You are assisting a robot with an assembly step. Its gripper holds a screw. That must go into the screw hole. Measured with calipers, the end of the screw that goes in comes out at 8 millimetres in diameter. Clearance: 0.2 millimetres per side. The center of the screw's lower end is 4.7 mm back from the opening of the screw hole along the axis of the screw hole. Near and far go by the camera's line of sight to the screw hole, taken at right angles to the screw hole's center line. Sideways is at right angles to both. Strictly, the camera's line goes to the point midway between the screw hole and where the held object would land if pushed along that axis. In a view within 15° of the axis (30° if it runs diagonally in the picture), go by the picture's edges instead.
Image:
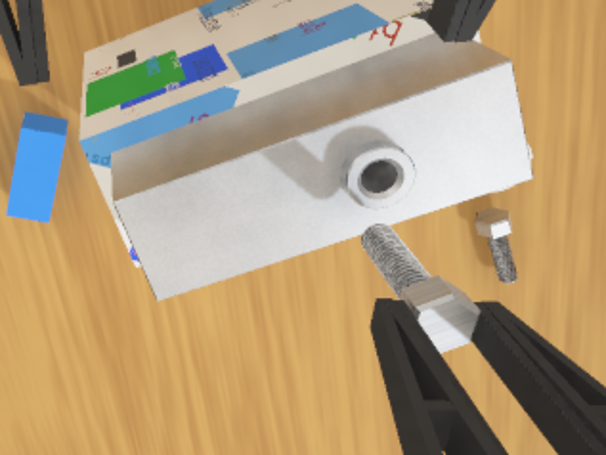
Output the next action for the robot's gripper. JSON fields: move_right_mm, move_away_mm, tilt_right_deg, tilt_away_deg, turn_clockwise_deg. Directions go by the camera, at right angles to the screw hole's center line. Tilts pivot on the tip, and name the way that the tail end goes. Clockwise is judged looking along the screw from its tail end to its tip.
{"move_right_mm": 8.8, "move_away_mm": -9.5, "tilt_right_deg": -1, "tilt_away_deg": 1, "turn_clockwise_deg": 0}
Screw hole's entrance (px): (380, 179)
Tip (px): (376, 237)
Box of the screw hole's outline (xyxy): [362, 162, 399, 195]
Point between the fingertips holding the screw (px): (433, 314)
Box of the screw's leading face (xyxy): [360, 223, 393, 251]
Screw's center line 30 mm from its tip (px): (433, 312)
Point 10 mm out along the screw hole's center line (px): (397, 198)
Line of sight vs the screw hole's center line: 33°
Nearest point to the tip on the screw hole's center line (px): (388, 188)
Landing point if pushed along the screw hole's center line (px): (369, 227)
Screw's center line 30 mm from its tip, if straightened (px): (432, 314)
